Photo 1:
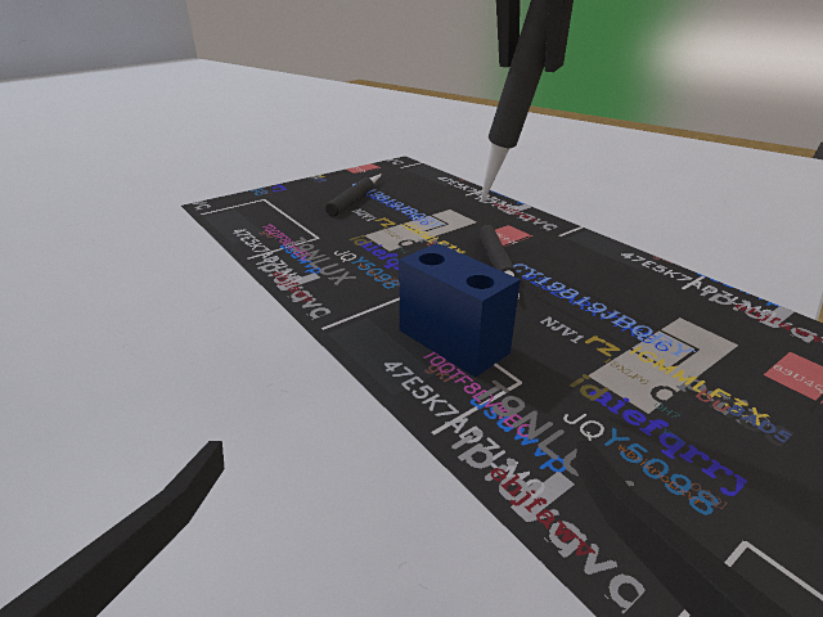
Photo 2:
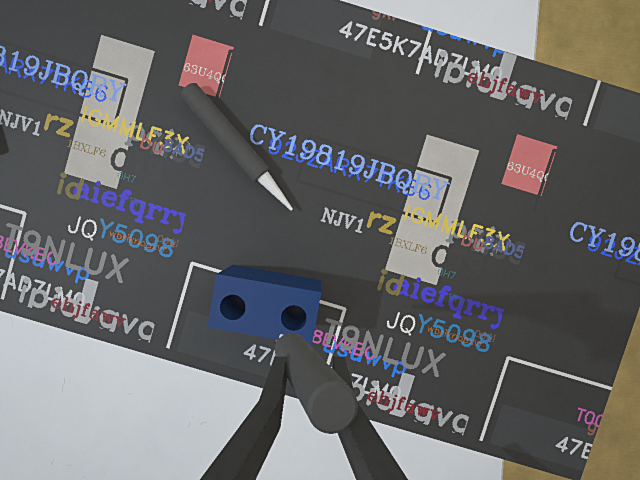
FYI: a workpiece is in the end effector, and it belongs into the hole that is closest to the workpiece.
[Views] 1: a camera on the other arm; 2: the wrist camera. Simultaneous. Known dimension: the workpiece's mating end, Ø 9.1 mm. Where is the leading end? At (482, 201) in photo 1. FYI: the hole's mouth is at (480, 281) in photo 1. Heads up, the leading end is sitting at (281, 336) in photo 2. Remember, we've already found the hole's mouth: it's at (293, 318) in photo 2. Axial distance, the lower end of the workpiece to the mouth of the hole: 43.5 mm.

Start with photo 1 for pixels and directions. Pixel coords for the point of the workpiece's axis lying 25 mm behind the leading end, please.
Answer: (498, 152)
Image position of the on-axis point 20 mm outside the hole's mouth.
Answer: (483, 247)
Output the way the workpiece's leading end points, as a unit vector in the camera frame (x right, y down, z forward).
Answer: [-0.22, 0.78, 0.58]
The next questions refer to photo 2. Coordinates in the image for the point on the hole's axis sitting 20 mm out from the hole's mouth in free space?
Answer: (291, 326)
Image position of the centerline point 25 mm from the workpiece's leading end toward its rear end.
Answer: (289, 346)
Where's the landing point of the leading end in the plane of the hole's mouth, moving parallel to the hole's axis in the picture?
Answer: (287, 316)
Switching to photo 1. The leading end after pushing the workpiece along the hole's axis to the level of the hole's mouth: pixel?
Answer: (475, 279)
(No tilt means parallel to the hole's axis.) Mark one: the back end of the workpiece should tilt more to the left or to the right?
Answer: left
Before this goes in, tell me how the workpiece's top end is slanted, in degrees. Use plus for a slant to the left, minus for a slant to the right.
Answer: -13.0°
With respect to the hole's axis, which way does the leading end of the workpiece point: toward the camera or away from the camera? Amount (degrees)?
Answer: away, 1.7°
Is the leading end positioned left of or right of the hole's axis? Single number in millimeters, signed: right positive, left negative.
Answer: -2.5
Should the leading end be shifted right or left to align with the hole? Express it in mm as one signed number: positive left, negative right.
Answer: -2.5
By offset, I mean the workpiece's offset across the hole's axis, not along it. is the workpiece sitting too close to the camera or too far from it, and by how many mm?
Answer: too far from the camera, 2.6 mm
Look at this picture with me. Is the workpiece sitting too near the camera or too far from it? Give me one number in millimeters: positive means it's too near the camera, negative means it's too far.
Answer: -2.6 mm
